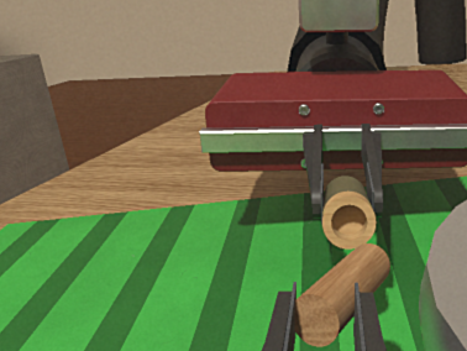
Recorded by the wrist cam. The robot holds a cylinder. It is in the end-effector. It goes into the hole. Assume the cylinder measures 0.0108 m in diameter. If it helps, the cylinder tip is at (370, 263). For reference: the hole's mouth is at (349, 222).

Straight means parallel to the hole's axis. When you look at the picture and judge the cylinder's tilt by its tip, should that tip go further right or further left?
The tip should go further left.
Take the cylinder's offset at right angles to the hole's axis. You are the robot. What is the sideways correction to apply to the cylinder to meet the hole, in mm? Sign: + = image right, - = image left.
-3.5 mm
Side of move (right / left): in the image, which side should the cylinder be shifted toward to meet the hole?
Left
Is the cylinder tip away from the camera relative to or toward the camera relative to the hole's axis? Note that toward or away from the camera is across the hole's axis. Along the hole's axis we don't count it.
away
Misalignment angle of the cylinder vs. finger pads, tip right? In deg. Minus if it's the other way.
24
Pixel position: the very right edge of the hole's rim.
(366, 219)
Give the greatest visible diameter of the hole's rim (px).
36 px
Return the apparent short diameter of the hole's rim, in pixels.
36 px
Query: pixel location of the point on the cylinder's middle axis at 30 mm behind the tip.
(321, 312)
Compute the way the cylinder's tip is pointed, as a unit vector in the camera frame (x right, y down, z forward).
[0.39, -0.10, 0.92]
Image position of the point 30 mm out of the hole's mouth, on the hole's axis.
(353, 252)
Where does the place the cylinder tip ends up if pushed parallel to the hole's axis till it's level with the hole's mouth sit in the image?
(364, 239)
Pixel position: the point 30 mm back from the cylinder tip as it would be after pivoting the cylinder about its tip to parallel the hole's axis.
(382, 311)
